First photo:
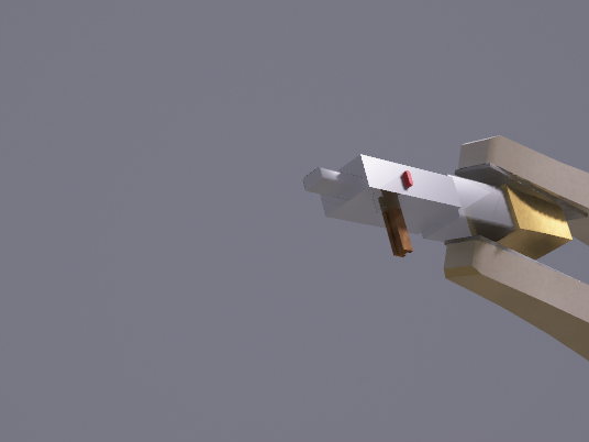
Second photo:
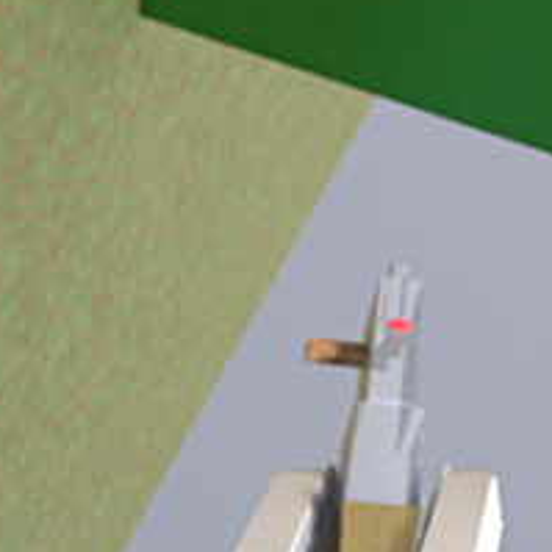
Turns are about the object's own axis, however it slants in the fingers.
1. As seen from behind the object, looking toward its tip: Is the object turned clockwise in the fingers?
Yes

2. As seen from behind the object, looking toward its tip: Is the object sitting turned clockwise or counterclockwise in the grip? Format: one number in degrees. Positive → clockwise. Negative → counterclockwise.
20.9
